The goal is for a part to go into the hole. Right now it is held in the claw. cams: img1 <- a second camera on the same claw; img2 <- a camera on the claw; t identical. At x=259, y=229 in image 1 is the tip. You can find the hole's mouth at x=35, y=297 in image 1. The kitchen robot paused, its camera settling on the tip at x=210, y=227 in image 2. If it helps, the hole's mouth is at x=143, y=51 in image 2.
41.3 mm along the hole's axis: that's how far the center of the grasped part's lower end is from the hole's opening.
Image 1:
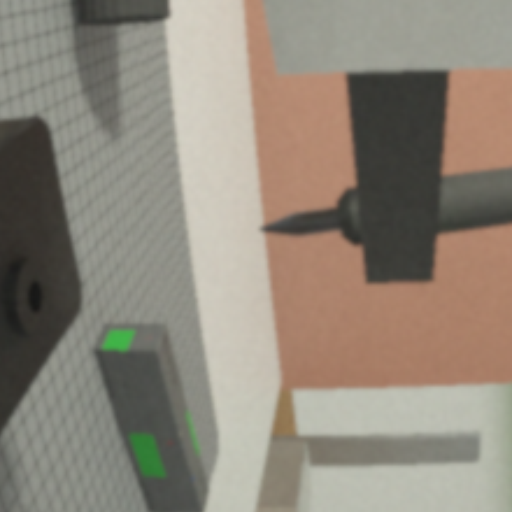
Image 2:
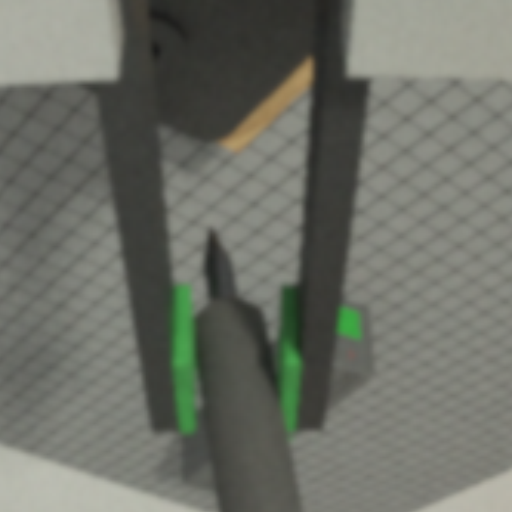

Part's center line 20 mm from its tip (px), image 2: x=231, y=346
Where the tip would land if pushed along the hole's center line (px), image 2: x=211, y=43
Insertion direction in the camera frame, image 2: [0.01, -0.87, 0.50]
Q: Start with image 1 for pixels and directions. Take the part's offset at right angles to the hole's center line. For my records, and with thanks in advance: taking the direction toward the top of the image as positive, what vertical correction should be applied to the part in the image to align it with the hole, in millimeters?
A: -11 mm
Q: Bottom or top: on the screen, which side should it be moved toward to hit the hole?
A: bottom
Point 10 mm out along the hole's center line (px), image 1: x=84, y=296
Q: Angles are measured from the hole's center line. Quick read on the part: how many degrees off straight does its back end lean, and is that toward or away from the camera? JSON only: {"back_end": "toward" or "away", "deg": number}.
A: {"back_end": "away", "deg": 6}
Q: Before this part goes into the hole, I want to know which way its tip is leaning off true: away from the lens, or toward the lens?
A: Toward the lens
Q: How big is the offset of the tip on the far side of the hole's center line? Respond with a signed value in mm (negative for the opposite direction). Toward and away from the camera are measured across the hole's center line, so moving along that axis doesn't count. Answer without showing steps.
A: 4
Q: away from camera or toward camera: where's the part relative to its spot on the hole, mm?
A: away from camera, 4 mm
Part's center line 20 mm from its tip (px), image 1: x=373, y=214
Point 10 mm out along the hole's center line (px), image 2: x=141, y=89
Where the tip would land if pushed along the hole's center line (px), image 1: x=43, y=236
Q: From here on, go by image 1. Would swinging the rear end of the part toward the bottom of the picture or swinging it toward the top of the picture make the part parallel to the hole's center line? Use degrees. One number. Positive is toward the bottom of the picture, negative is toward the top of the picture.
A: 6
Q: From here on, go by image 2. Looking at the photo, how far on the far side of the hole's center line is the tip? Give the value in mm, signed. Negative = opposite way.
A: -2
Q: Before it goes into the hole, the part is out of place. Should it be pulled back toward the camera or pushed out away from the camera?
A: Pushed out
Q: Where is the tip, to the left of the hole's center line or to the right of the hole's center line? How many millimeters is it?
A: 12 mm right
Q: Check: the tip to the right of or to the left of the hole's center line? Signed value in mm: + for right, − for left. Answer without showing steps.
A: 12
